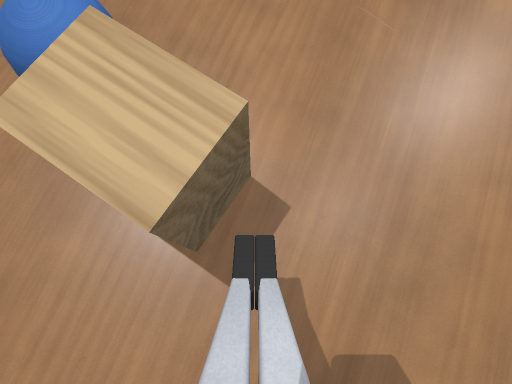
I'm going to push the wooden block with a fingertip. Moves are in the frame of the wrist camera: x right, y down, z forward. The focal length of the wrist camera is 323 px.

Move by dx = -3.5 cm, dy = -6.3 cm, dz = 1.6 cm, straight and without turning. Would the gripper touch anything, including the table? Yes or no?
Yes

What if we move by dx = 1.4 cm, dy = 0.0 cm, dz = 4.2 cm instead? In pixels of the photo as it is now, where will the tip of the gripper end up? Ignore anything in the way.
[284, 230]

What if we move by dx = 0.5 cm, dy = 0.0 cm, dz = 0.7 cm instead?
[268, 241]

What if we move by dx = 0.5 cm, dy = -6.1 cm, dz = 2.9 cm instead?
[265, 96]
